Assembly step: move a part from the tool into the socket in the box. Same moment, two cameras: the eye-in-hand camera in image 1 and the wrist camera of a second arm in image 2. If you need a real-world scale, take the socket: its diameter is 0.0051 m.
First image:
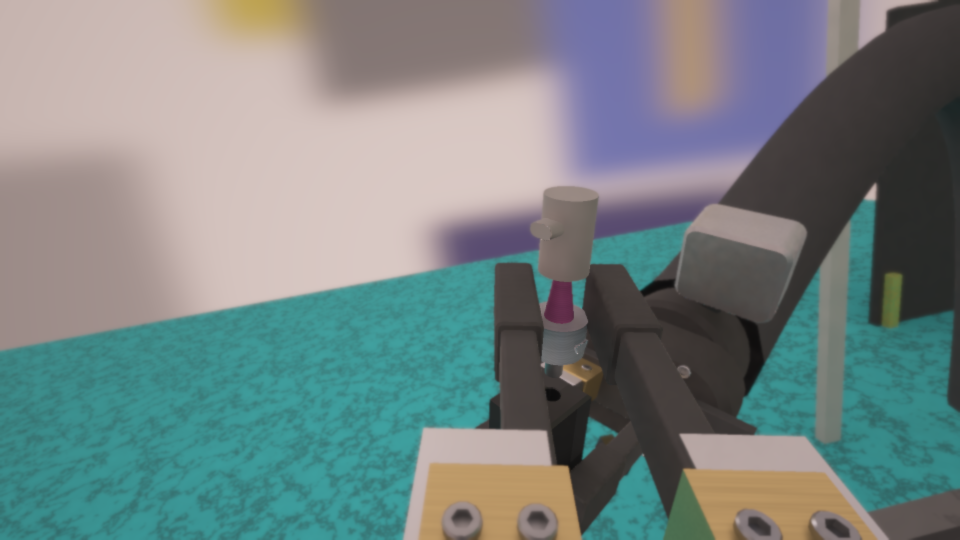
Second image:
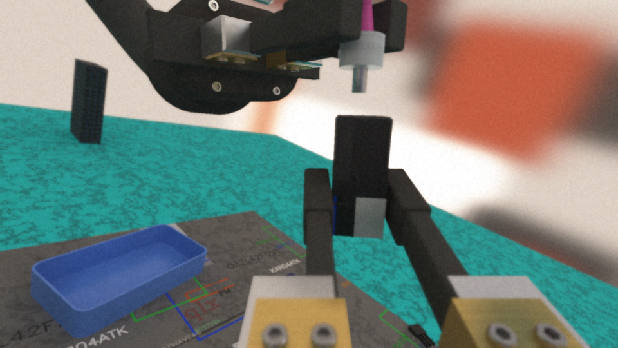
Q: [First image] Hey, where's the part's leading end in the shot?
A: (553, 372)

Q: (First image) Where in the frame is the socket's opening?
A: (551, 394)

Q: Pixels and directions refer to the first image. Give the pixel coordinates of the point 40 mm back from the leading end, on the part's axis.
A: (567, 225)

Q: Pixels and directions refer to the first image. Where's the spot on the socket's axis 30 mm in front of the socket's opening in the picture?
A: (560, 294)

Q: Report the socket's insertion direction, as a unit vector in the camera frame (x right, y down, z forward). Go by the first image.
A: [-0.01, 0.90, 0.44]

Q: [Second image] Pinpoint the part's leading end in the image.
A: (359, 93)

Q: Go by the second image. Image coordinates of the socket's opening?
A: (357, 115)

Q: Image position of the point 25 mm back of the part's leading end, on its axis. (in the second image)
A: (364, 8)

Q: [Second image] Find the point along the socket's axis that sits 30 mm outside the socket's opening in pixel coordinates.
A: (363, 16)

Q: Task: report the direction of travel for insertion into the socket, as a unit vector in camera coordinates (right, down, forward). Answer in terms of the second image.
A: [-0.03, 0.98, 0.22]

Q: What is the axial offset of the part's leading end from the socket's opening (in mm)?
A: 7 mm

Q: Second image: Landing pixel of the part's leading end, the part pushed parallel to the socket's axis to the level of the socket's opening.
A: (357, 115)

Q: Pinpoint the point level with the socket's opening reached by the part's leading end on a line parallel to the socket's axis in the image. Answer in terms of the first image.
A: (551, 394)
